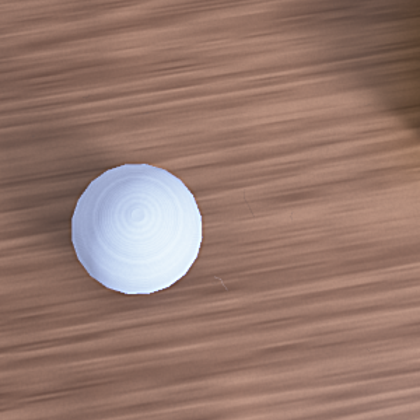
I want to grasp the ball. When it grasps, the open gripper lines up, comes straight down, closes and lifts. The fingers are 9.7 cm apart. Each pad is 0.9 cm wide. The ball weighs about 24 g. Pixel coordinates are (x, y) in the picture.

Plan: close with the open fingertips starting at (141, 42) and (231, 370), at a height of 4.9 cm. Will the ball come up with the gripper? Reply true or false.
false
